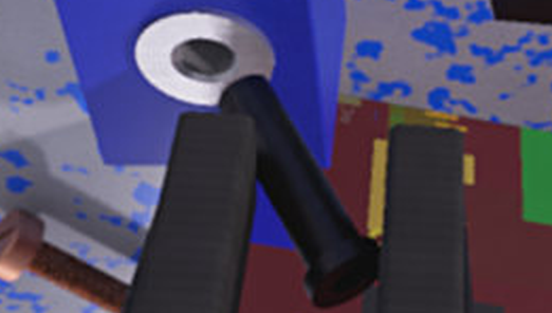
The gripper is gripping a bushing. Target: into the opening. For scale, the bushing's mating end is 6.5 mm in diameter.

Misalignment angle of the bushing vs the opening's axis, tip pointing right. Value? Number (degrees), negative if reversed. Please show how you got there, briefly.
Tip at (243, 94)
20 mm back along its center line: (321, 229)
If it were straight, that would be at (214, 246)
The difference has a component of 102.1 px right
At about 9.55 px/mm, that's 102.1 / 9.55 = 10.7 mm
Its back end leans asin(10.7 / 20) = 32° that way, so its tip points left
Answer: -32
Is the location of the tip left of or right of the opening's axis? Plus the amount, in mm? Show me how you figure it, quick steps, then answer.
Tip at (243, 94), opening at (204, 60)
Gap along the axis ≈ 5.4 mm
Pushed straight in, it lands at (249, 58)
Its miss has a component of 43.8 px right
Scale that way ≈ 8.43 px/mm
Offset = 43.8 / 8.43 = 5.2 mm
Answer: right, 5.2 mm
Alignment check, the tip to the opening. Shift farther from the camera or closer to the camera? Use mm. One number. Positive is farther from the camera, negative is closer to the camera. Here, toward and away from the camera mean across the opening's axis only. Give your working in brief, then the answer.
Tip at (243, 94), opening at (204, 60)
Gap along the axis ≈ 5.4 mm
Pushed straight in, it lands at (249, 58)
Its miss has a component of 10.1 px closer to the camera
Scale that way ≈ 5.45 px/mm
Offset = 10.1 / 5.45 = 1.9 mm
Answer: 1.9
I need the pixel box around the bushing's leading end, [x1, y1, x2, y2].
[217, 73, 268, 113]
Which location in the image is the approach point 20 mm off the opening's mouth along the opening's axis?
(172, 203)
